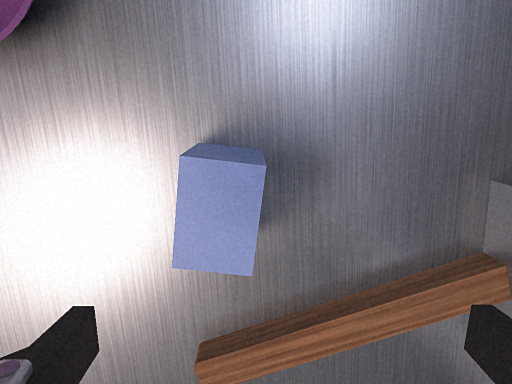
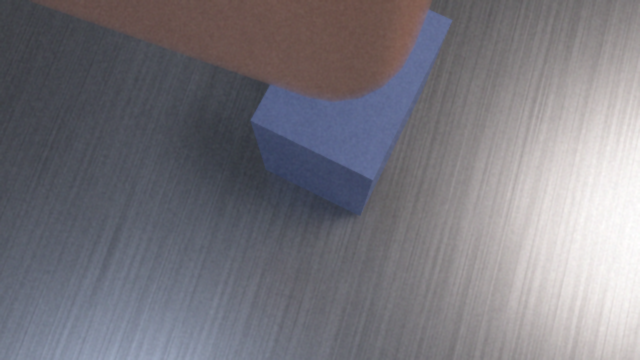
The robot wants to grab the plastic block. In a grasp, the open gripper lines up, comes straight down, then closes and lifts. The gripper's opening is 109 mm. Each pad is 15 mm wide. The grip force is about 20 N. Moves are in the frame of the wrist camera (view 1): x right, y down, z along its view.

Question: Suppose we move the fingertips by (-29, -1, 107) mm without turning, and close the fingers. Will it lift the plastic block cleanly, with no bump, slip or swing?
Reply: No

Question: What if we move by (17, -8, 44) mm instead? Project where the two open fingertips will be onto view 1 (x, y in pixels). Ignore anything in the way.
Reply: (185, 268) and (442, 268)

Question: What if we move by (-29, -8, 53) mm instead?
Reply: (85, 263) and (330, 262)

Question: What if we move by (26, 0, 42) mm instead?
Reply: (206, 288) and (467, 287)
